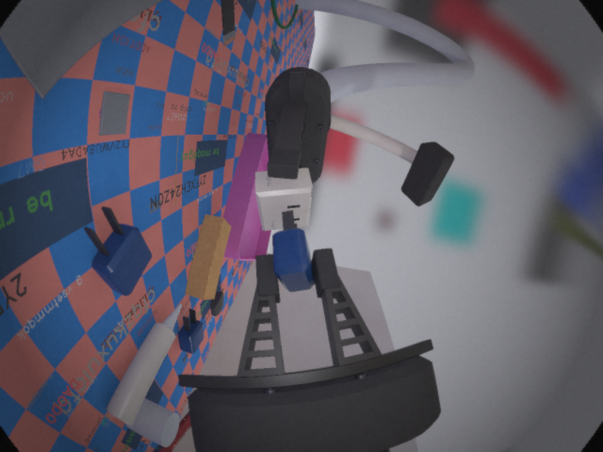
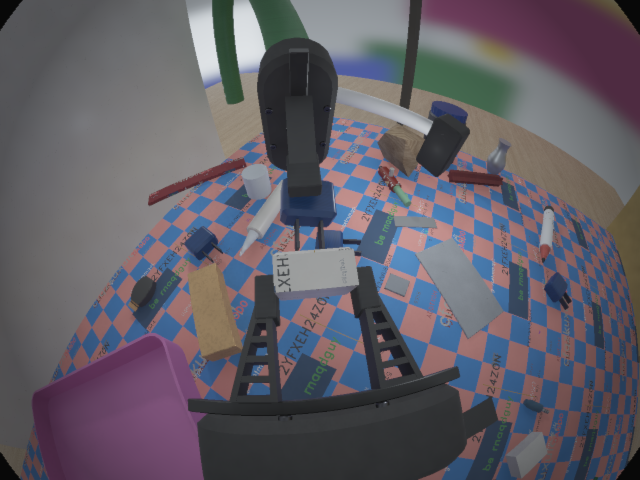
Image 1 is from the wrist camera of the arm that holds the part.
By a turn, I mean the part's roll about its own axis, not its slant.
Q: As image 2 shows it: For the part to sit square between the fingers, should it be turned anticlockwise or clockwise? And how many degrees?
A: Anticlockwise, 11°

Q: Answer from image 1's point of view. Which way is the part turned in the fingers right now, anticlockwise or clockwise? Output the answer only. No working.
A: Anticlockwise

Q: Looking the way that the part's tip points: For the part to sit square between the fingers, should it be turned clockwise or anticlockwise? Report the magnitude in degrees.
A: Clockwise, 11°
